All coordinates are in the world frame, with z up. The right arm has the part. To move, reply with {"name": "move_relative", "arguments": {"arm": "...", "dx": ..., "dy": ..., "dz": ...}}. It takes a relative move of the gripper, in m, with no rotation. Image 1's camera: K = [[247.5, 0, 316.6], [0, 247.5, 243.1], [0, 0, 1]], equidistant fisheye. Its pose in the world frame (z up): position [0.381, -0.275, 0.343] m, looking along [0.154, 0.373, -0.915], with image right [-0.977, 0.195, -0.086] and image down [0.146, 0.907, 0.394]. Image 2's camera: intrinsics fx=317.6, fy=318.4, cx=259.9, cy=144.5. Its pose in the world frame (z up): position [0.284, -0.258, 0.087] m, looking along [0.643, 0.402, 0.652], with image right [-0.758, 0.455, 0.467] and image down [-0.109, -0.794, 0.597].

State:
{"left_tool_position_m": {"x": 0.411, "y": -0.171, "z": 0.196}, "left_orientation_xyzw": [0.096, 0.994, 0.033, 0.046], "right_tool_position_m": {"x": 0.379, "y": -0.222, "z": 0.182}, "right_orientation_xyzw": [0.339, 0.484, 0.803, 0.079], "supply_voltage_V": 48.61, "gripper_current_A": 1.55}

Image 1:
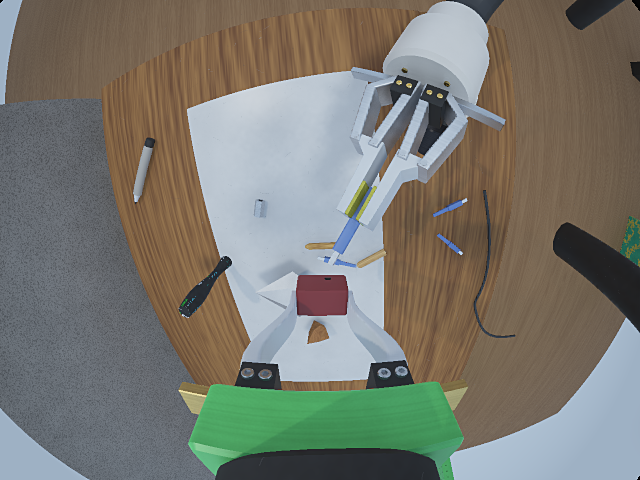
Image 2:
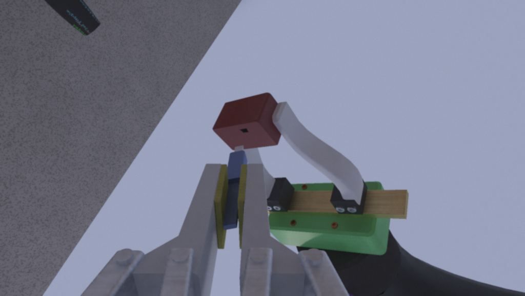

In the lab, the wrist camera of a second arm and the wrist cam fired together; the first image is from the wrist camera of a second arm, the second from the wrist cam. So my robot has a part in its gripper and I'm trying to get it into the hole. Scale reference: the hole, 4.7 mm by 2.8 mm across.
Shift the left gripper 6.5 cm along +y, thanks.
{"name": "move_relative", "arguments": {"arm": "left", "dx": 0.000, "dy": 0.065, "dz": 0.000}}
